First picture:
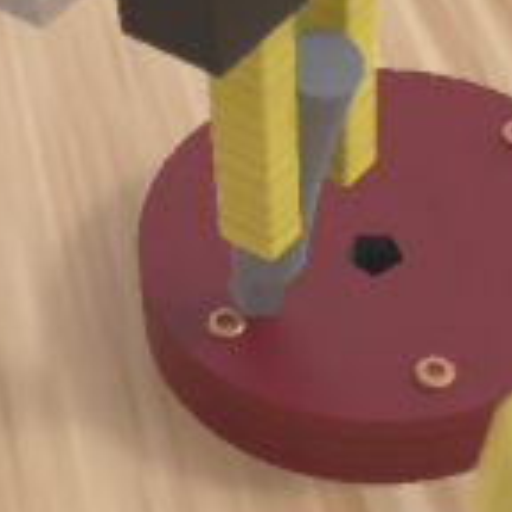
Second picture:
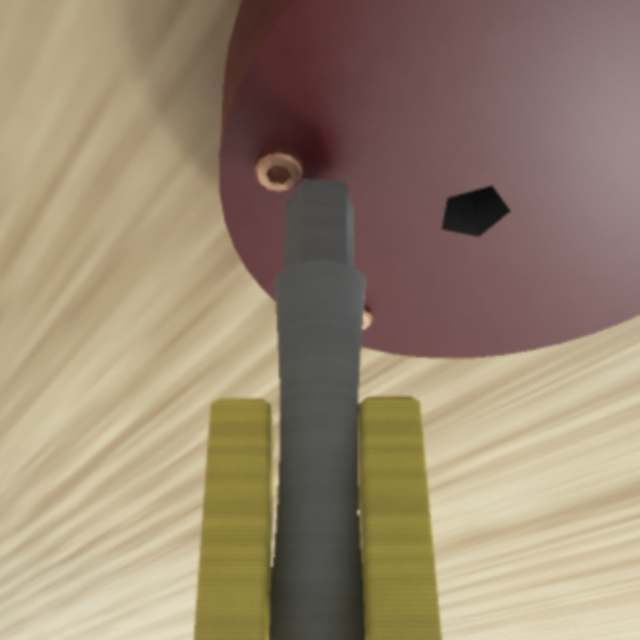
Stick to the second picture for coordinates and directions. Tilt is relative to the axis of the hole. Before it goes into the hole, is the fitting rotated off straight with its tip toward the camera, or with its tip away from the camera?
It's rotated with its tip toward the camera.
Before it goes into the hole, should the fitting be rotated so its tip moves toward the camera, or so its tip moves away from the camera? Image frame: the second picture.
It should be rotated so its tip moves away from the camera.
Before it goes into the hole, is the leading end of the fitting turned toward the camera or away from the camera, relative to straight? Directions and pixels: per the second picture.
toward
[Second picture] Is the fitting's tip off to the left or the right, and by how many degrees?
The right, 4°
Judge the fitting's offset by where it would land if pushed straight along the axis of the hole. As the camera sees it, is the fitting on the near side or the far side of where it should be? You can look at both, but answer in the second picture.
the near side
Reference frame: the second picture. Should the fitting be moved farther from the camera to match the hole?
Yes
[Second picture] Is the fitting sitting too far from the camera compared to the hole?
No
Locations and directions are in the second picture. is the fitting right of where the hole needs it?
no
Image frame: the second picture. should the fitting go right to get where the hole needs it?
yes
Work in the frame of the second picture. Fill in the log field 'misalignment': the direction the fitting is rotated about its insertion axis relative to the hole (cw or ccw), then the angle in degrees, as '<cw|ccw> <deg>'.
cw 25
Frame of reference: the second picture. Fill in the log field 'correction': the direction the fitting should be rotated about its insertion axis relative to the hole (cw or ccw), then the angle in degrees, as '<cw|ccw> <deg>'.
ccw 25
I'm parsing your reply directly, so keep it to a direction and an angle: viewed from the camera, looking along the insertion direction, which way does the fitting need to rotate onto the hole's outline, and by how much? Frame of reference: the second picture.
counterclockwise 25°
